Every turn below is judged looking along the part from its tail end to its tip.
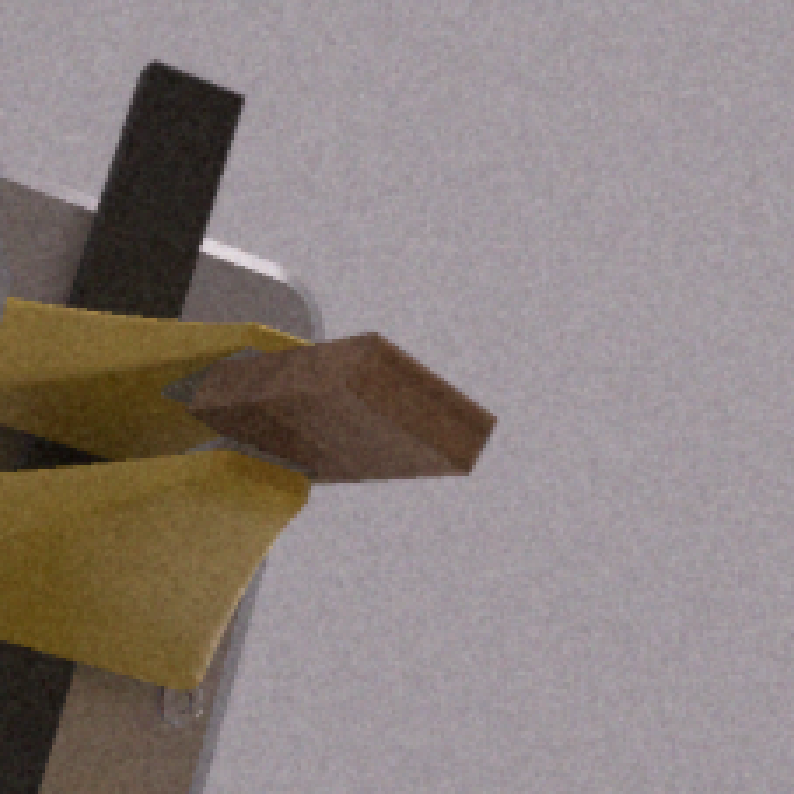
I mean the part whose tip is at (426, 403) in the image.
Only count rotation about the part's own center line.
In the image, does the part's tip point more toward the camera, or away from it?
toward

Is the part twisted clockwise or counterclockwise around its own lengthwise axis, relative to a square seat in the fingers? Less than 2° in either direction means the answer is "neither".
counterclockwise
